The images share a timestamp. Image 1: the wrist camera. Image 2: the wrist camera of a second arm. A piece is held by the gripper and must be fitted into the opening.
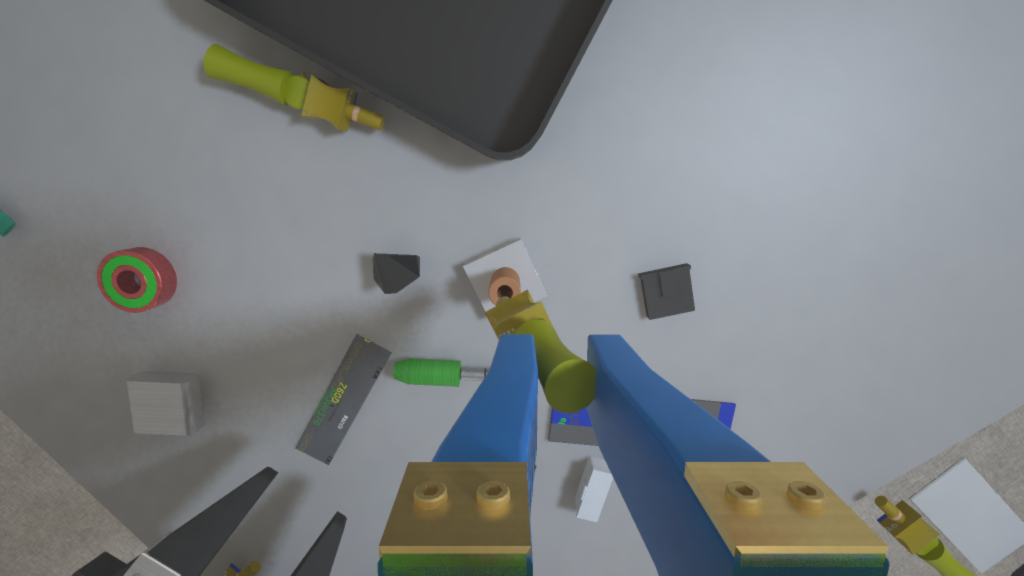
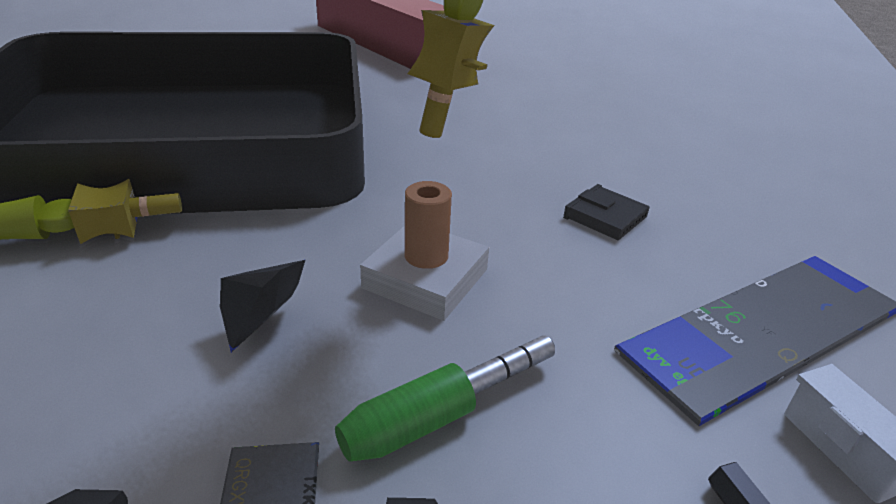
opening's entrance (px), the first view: (504, 293)
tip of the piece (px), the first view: (504, 304)
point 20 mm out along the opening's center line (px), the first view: (503, 305)
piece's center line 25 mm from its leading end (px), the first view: (520, 323)
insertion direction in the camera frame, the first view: [0.00, -0.23, 0.97]
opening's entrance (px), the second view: (428, 191)
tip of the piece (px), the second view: (430, 133)
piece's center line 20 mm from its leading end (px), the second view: (447, 63)
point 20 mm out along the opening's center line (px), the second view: (430, 129)
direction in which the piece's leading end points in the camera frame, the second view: [-0.25, 0.86, 0.45]
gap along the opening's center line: 19 mm
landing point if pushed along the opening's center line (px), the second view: (428, 191)
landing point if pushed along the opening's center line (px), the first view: (504, 293)
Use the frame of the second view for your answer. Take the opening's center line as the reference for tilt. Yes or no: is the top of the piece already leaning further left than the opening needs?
no
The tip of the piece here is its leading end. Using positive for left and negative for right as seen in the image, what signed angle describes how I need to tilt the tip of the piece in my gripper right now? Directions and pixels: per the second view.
-12°
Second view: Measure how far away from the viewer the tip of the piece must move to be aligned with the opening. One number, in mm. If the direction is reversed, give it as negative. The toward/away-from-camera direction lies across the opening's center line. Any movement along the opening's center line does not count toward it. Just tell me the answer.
0
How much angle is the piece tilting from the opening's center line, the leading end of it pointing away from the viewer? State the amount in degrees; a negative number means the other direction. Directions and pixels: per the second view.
-7
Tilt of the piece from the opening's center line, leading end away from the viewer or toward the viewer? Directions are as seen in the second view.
toward
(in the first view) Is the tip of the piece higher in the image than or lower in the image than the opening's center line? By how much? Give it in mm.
0 mm
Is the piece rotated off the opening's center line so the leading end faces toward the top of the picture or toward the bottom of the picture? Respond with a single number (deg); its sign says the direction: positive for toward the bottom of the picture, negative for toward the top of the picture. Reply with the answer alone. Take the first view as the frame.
-1
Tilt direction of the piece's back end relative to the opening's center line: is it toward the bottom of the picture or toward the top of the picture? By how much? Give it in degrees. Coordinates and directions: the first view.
1 degree down
